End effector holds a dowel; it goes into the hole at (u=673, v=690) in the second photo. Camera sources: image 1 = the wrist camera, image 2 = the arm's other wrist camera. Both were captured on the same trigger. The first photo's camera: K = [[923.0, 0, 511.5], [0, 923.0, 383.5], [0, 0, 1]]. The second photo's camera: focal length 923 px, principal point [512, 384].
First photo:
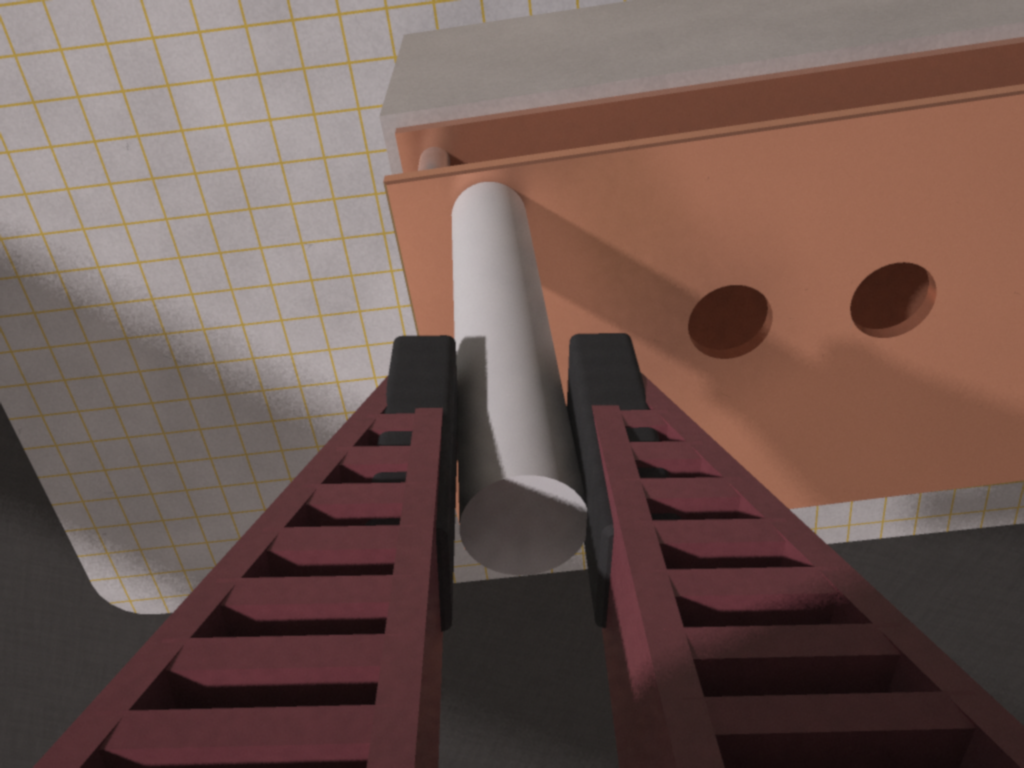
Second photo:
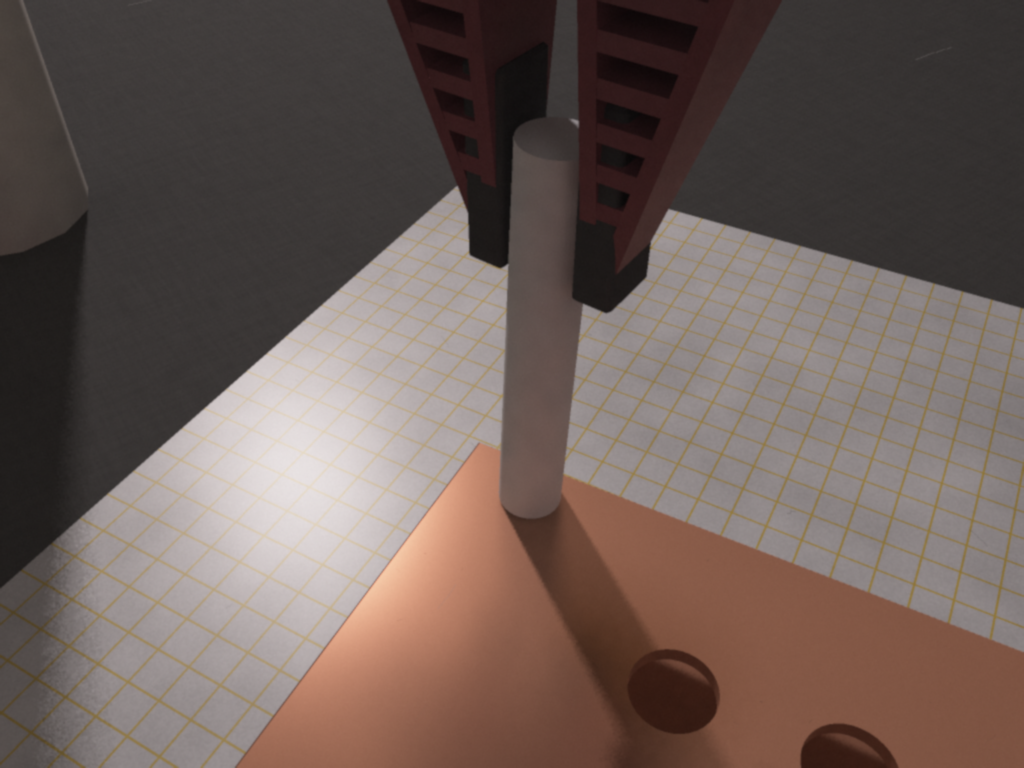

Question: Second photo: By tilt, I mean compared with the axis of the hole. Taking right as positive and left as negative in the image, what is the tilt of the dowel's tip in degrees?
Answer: -2°
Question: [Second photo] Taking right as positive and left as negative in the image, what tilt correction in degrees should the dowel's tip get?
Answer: 2°
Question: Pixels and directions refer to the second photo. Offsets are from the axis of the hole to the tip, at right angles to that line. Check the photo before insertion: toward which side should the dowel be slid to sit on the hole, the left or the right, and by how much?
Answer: The right, 25.4 mm
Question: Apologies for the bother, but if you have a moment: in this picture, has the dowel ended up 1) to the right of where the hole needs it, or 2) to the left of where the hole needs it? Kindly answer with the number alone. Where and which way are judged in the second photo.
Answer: 2
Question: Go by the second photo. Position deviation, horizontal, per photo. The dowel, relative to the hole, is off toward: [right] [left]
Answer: Left
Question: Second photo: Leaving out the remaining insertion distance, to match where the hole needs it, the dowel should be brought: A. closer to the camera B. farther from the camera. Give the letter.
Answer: A
